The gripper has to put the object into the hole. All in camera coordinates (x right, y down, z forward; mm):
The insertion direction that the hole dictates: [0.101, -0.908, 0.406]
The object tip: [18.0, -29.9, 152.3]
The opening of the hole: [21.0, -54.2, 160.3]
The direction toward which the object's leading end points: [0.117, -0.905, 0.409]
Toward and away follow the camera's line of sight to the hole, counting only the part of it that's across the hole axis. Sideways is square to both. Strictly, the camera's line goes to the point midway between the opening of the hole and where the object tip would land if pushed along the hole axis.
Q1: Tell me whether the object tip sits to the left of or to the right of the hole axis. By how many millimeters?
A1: 0.6 mm left
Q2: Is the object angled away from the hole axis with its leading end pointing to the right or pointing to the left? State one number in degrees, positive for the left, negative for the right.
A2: -0.9
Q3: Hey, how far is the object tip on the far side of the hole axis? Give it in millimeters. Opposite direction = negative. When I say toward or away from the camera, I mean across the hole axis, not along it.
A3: 2.5
